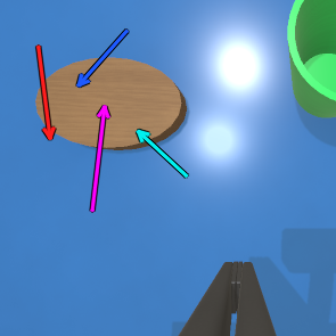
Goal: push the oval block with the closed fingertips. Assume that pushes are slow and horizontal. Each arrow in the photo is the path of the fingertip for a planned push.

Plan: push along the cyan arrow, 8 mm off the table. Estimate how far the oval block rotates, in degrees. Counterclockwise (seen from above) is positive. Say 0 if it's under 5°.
0
